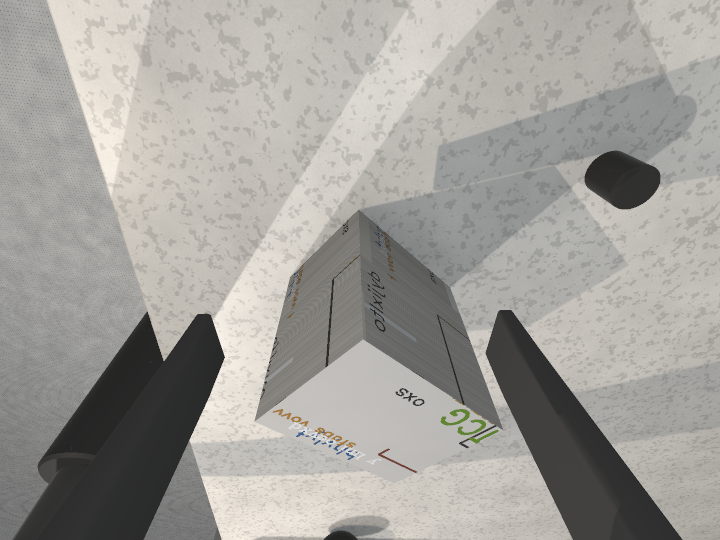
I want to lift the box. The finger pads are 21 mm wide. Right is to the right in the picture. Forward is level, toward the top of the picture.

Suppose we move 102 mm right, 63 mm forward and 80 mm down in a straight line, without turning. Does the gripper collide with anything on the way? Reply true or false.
false
